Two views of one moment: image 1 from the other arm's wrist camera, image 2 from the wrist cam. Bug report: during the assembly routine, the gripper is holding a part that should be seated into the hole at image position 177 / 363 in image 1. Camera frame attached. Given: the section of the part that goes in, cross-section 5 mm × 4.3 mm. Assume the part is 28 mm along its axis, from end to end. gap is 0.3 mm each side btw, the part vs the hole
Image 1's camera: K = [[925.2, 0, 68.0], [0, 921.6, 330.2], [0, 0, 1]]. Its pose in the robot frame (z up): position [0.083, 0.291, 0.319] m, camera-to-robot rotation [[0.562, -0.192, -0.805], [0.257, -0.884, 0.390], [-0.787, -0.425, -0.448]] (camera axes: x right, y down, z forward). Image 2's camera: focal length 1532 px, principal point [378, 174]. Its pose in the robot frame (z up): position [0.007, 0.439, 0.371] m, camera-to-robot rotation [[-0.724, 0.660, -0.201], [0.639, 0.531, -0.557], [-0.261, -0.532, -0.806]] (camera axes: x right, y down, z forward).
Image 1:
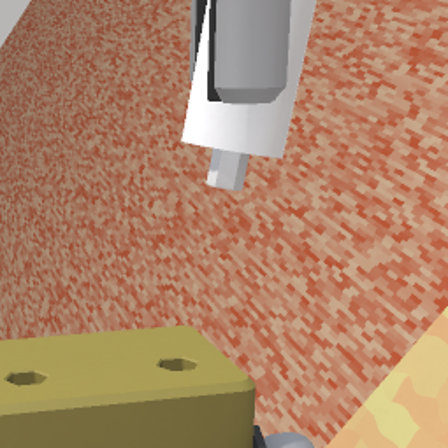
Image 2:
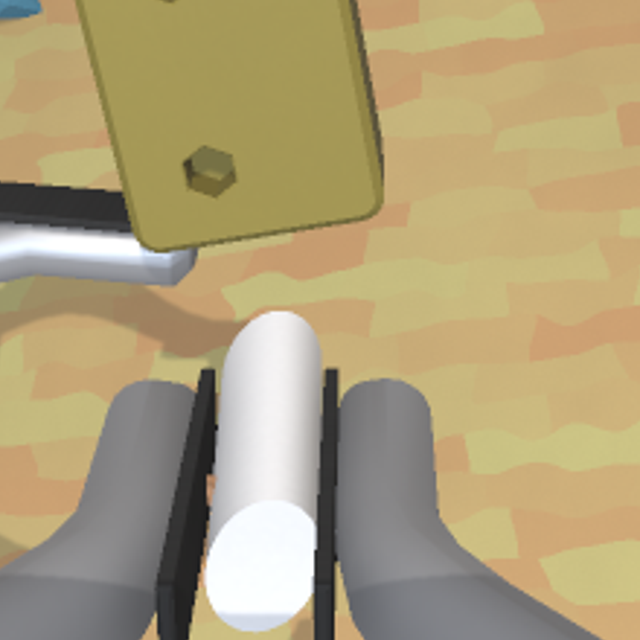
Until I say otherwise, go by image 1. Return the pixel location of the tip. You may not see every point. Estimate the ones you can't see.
[224, 187]
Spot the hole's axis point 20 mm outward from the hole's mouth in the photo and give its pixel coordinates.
[180, 220]
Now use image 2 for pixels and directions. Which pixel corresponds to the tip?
[273, 337]
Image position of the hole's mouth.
[209, 173]
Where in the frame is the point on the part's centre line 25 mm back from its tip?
[264, 534]
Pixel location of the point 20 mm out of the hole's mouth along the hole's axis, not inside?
[188, 252]
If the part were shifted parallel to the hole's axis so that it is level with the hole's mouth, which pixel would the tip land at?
[285, 236]
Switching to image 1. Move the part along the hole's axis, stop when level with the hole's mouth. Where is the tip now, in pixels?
[218, 344]
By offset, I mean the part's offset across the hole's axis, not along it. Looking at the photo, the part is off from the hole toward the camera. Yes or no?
No
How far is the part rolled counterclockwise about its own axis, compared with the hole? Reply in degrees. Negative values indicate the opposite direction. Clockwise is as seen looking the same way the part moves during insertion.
-22
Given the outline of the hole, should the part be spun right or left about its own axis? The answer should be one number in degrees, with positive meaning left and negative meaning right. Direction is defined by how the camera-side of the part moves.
-22
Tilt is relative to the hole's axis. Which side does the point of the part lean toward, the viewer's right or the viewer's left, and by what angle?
The viewer's left, 9°
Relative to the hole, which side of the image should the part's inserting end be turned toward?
Right
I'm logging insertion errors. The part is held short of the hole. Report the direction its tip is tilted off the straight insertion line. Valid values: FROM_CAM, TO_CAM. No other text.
TO_CAM
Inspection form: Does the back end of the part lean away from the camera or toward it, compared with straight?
The back end leans 3° away from the camera.
